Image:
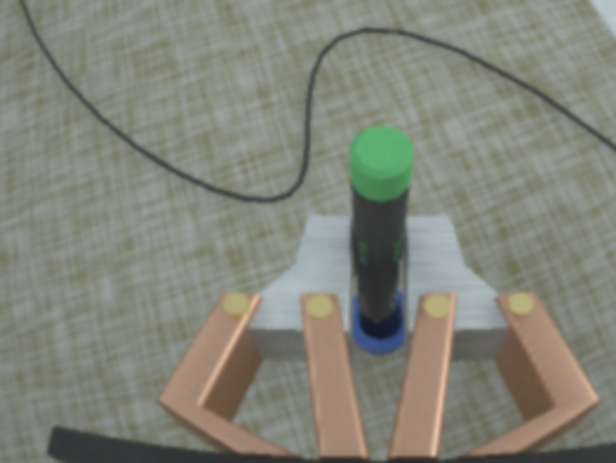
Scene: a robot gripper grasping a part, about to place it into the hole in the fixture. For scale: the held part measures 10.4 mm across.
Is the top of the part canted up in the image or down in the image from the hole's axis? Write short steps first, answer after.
Lower end at (376, 321)
50 mm back along its center line: (378, 249)
If it were straight, that would be at (374, 294)
The difference has a component of 46.3 px up in the image
At about 4.57 px/mm, that's 46.3 / 4.57 = 10.1 mm
Its top leans asin(10.1 / 50) = 12° that way, so its lower end points down in the image
Answer: Up

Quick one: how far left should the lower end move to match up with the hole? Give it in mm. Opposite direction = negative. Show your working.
Lower end at (376, 321), hole at (380, 317)
Gap along the axis ≈ 4.8 mm
Pushed straight in, it lands at (376, 323)
Its miss has a component of 4.1 px left
Scale that way ≈ 3.27 px/mm
Offset = 4.1 / 3.27 = 1.3 mm
Answer: -1.3

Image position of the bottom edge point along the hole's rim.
(380, 340)

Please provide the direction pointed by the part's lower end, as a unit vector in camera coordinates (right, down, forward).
[-0.01, 0.59, 0.81]

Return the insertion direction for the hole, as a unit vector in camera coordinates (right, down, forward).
[0.00, 0.42, 0.91]

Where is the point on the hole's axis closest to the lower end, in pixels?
(380, 315)
